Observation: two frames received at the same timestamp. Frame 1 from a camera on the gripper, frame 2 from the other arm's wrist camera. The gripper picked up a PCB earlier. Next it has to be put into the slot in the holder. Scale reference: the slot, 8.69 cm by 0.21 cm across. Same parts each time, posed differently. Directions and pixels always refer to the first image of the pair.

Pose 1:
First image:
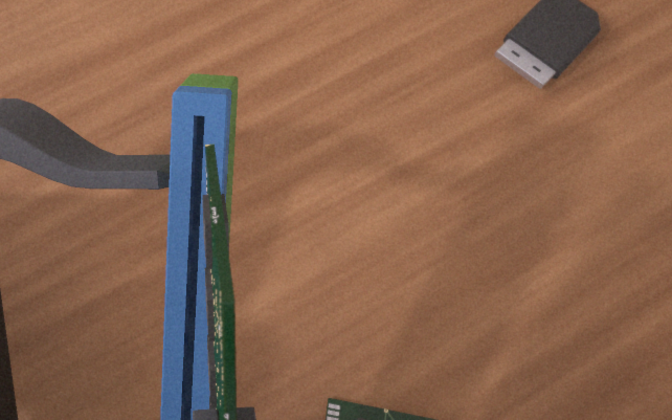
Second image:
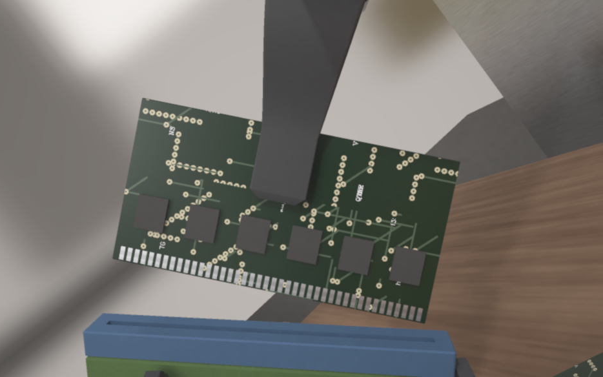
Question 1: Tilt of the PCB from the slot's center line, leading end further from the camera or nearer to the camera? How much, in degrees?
8° nearer
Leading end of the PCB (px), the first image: (215, 345)
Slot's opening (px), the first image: (190, 322)

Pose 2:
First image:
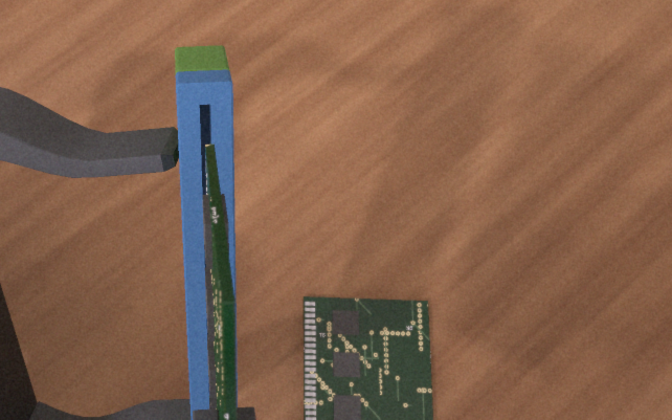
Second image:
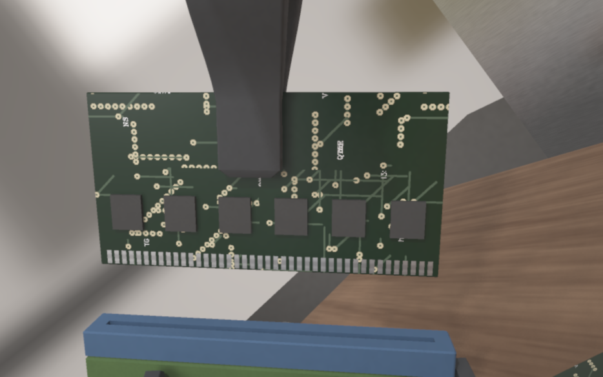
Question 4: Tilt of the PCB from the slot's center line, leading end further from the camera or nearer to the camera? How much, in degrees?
0°
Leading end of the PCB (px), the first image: (215, 345)
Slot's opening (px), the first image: (210, 292)

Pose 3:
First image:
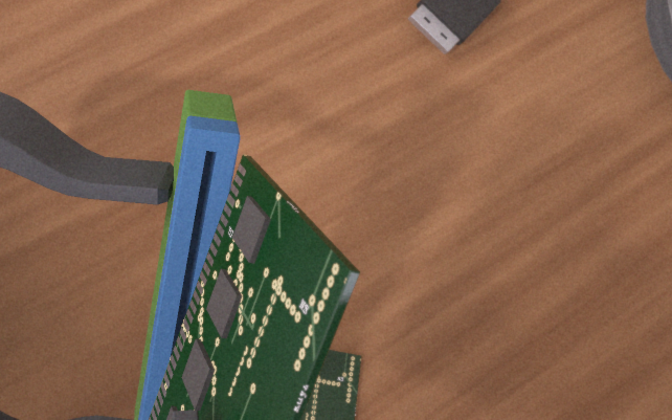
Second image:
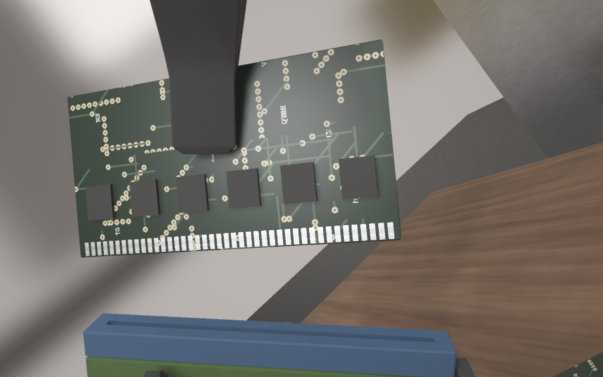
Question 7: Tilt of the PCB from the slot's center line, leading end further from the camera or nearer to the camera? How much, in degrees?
5° further
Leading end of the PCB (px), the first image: (173, 359)
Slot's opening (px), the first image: (180, 324)

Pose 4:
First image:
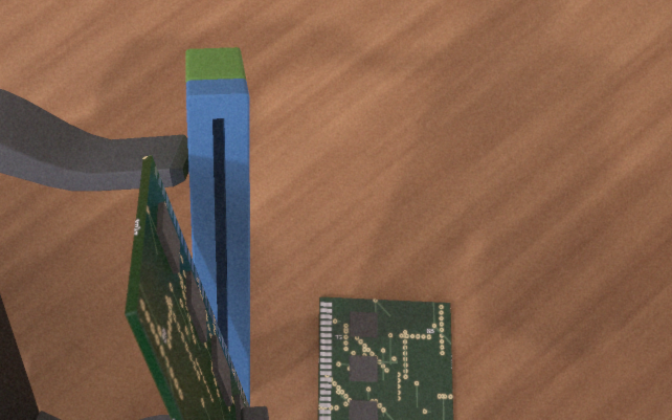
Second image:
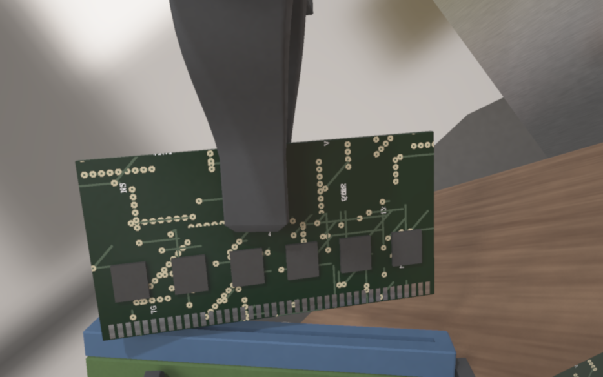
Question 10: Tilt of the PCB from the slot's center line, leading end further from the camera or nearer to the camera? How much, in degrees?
3° further
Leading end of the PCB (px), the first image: (222, 347)
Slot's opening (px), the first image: (222, 316)

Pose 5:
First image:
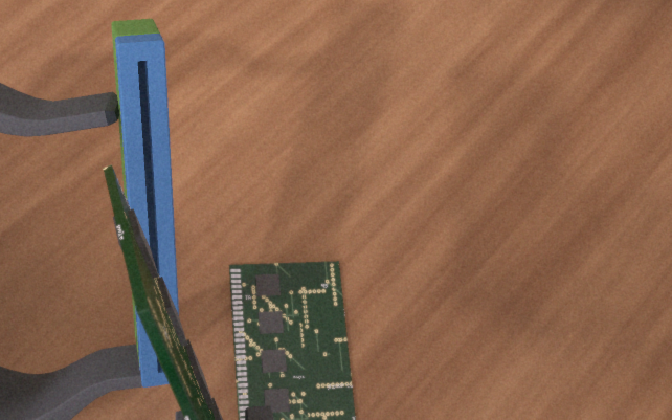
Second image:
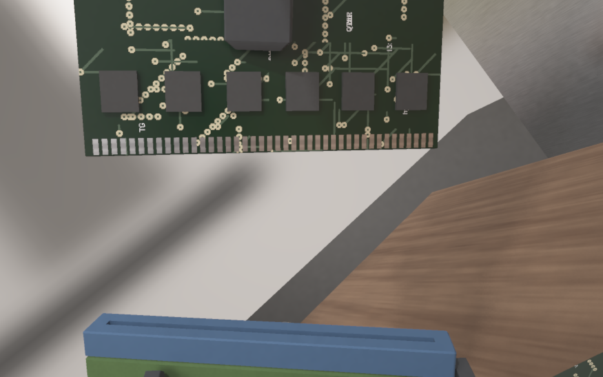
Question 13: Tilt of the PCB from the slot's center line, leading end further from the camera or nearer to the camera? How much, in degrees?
0°
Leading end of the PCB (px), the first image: (188, 354)
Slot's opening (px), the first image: (152, 228)
